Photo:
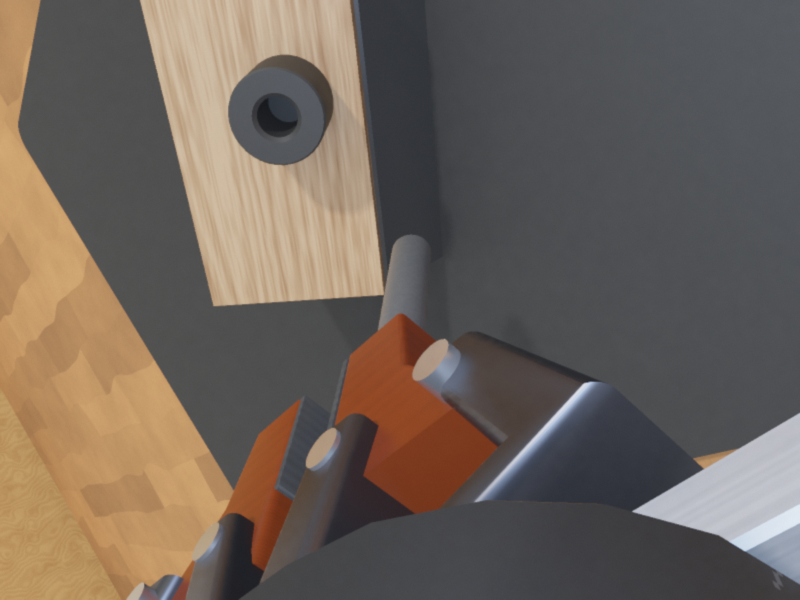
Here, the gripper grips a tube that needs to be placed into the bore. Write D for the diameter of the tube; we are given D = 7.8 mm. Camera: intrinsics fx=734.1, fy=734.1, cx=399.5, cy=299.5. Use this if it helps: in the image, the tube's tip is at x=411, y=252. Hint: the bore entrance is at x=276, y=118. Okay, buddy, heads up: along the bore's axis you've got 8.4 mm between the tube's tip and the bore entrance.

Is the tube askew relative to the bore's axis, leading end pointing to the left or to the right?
Right
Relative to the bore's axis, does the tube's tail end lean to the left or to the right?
Left
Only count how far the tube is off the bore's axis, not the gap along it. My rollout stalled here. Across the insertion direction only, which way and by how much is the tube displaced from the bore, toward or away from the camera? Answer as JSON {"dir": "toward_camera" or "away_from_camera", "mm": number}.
{"dir": "away_from_camera", "mm": 15.2}
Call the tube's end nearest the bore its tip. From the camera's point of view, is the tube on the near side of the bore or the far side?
The far side.
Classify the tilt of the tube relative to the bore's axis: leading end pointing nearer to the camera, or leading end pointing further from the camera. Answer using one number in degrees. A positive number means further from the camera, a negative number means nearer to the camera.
-3
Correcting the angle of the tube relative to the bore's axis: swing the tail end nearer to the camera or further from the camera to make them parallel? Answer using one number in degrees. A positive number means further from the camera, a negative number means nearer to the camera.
-3
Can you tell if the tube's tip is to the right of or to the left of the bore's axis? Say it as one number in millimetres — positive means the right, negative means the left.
+32.5
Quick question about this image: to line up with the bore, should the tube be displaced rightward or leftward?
It should be displaced leftward.
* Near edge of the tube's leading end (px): x=417, y=235
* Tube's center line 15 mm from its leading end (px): x=406, y=289
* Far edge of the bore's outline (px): x=272, y=137
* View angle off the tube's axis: 27°
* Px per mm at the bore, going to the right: 5.3
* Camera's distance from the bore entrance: 14.8 cm
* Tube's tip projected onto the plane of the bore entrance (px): x=412, y=235
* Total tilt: 3°
